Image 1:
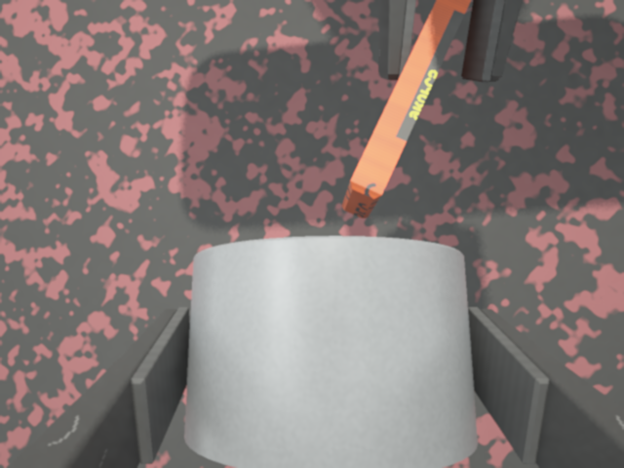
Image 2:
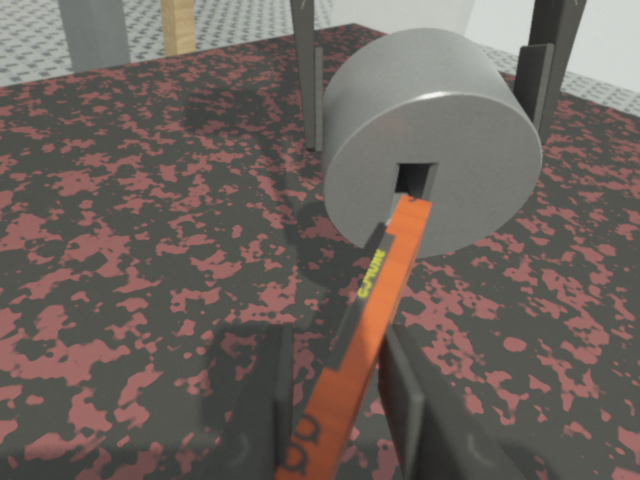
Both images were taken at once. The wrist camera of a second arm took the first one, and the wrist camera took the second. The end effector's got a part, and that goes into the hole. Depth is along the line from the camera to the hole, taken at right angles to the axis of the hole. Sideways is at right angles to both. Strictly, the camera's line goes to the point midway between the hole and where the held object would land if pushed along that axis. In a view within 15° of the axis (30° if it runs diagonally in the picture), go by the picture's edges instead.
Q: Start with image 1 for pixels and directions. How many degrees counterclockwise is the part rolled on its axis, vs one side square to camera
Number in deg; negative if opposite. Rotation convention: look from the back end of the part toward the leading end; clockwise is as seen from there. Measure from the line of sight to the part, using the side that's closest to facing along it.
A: 0
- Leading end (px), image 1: (357, 205)
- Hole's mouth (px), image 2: (409, 196)
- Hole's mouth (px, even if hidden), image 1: (347, 262)
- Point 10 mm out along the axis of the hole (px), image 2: (417, 227)
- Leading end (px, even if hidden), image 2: (411, 224)

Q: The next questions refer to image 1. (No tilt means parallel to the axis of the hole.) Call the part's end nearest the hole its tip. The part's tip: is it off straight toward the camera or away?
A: Toward, by 4°.

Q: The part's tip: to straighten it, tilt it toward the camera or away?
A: Away, by 4°.
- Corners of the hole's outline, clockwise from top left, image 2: (400, 168), (432, 167), (417, 222), (389, 222)

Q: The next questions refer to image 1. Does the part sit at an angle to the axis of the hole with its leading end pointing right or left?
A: Left

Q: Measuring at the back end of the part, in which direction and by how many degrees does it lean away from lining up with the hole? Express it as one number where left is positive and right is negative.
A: -25°
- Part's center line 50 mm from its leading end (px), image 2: (319, 450)
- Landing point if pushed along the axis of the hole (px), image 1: (359, 261)
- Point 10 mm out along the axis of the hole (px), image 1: (346, 212)

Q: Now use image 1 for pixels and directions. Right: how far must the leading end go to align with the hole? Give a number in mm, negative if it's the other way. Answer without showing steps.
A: -2

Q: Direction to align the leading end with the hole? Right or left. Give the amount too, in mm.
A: Left, 2 mm
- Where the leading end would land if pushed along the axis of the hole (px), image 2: (402, 190)
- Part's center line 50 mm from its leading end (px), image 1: (451, 4)
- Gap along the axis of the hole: 11 mm

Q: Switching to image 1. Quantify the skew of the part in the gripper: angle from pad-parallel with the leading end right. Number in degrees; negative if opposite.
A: -24

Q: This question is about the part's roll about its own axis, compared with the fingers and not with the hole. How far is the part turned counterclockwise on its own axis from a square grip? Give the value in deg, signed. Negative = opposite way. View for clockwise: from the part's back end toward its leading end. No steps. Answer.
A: 0

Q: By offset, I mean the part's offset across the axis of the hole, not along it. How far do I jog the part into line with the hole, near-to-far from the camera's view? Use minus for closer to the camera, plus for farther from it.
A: +2 mm

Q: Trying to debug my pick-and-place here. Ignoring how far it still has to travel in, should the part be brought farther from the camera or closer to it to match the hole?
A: Farther
